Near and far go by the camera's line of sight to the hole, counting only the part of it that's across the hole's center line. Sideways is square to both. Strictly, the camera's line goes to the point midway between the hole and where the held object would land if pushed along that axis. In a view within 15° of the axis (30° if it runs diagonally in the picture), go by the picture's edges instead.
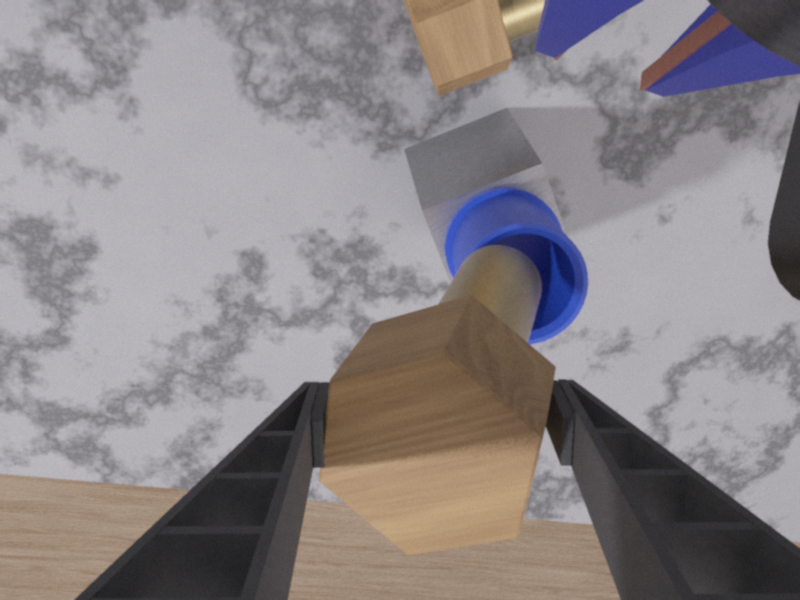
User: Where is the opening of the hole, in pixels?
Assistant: (524, 285)
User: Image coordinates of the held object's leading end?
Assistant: (499, 283)
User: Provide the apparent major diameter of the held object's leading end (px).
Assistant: 73
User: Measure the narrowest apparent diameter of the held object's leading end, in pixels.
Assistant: 67
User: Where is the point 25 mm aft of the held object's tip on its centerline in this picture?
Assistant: (484, 319)
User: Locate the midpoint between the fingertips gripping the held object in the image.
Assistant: (438, 403)
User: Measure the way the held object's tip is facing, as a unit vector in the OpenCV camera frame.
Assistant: [0.26, -0.36, 0.90]
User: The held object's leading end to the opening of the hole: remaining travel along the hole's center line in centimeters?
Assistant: 0.43 cm
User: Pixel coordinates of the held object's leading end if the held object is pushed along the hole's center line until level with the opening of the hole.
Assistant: (497, 279)
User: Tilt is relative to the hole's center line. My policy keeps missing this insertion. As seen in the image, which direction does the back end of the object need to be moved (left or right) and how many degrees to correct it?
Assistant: Right, 15 degrees
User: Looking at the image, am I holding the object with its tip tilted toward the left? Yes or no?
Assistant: No
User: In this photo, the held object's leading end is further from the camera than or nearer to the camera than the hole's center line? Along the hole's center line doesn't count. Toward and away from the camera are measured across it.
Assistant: nearer
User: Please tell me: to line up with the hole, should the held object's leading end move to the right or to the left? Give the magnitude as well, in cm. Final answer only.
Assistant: 0.58 cm right
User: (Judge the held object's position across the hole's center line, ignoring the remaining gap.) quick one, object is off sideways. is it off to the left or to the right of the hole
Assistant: to the left
